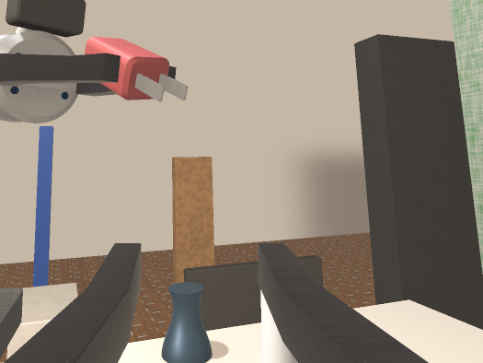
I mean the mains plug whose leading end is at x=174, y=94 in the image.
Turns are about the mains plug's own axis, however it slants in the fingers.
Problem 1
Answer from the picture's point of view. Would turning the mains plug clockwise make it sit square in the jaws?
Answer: Yes
